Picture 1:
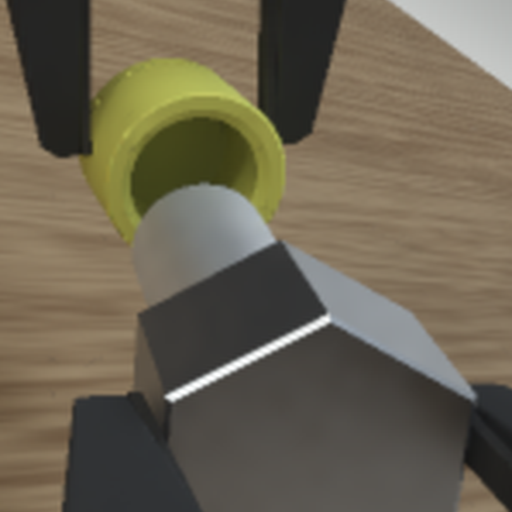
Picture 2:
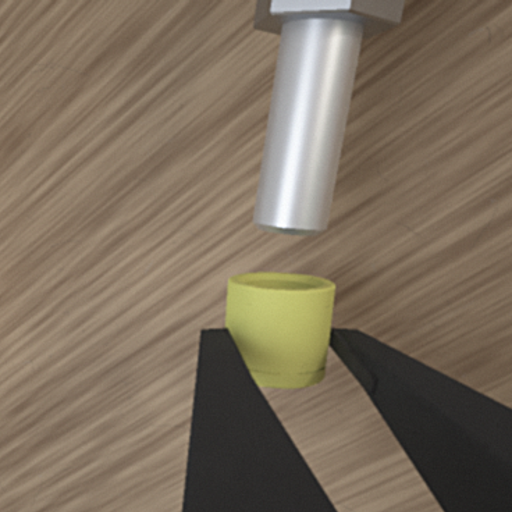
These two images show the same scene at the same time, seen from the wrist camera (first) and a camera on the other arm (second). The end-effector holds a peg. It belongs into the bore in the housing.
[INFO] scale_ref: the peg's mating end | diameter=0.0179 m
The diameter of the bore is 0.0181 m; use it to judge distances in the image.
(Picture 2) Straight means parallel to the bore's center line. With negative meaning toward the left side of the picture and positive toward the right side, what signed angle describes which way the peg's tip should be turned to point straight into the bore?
+4°
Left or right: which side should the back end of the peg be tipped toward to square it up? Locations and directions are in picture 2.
Left
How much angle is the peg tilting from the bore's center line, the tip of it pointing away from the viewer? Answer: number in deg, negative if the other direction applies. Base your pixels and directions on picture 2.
-1
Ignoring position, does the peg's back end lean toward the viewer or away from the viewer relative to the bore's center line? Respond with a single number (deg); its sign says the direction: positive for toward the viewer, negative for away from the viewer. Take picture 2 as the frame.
-1
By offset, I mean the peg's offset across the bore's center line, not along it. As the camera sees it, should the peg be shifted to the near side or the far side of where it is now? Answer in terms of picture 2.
the near side
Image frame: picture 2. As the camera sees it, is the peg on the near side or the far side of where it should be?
the far side
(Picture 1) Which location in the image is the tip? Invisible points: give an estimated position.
(196, 244)
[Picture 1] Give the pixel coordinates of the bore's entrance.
(196, 182)
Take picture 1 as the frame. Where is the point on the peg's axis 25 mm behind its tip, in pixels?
(229, 310)
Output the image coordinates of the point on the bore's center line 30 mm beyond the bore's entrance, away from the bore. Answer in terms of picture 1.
(253, 250)
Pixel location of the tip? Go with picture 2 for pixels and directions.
(287, 232)
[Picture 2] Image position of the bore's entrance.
(280, 280)
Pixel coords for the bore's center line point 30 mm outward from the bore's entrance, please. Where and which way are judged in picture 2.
(291, 154)
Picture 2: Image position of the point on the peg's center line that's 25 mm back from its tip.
(305, 127)
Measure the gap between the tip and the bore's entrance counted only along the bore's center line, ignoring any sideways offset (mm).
11
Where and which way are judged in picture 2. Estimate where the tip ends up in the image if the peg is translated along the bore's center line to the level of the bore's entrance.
(283, 276)
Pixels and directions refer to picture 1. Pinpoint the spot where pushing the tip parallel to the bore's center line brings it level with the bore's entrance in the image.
(177, 219)
